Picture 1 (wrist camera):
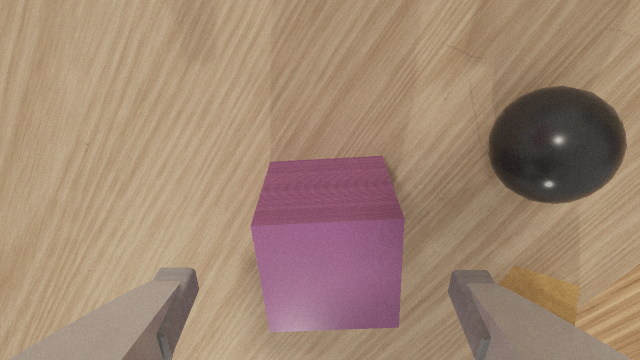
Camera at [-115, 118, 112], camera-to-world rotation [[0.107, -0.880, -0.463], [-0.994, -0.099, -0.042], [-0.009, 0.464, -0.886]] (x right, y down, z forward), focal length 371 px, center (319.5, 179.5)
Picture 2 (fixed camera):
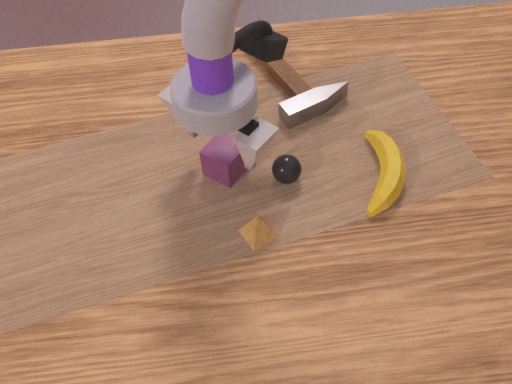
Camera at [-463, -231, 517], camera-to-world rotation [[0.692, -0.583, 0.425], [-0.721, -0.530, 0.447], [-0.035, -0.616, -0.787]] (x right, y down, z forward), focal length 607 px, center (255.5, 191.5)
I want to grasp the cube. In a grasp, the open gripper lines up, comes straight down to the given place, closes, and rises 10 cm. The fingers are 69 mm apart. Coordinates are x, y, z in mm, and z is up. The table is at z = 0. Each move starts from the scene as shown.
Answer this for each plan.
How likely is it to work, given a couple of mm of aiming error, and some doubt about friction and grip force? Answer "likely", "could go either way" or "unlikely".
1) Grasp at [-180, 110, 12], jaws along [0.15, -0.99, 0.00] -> likely
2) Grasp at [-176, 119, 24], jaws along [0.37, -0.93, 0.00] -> likely
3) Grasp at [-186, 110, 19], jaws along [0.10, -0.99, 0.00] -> likely
